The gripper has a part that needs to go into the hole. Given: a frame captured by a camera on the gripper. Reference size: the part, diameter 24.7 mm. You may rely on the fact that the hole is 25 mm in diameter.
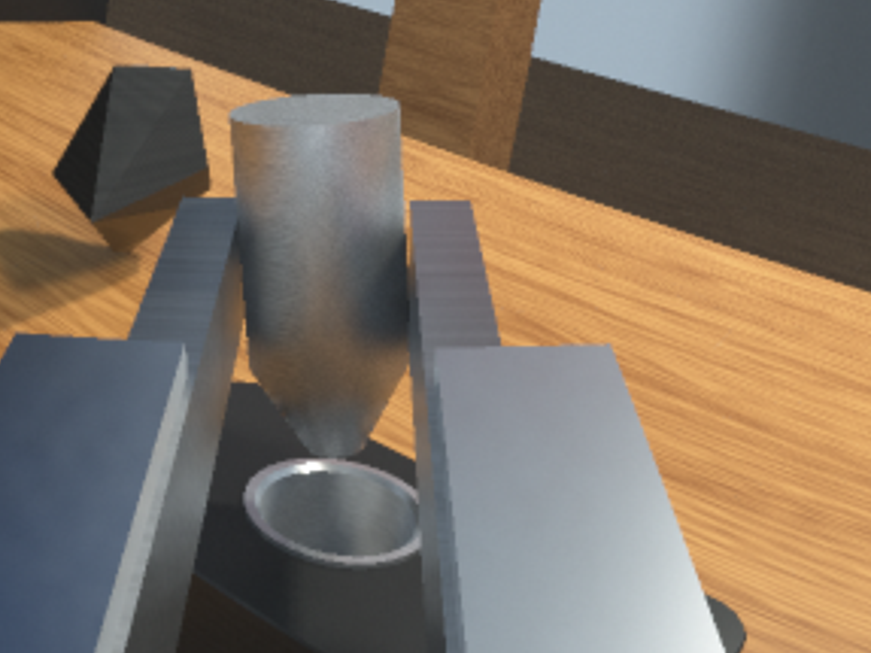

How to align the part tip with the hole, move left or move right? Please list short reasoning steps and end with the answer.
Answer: Tip at [335, 444], hole at [339, 507]
Gap along the axis ≈ 11.1 mm
Pushed straight in, it lands at [324, 502]
Its miss has a component of 15.8 px left
Scale that way ≈ 6.3 px/mm
Offset = 15.8 / 6.3 = 2.5 mm
=> right
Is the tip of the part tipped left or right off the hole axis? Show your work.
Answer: Tip at [335, 444]
50 mm back along its center line: [316, 135]
If it were straight, that would be at [392, 143]
The difference has a component of 77.5 px left
At about 6.96 px/mm, that's 77.5 / 6.96 = 11.1 mm
Its top leans asin(11.1 / 50) = 13° that way, so its tip points right
=> right
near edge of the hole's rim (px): [331, 550]
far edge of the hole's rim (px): [346, 468]
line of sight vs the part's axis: 63 degrees
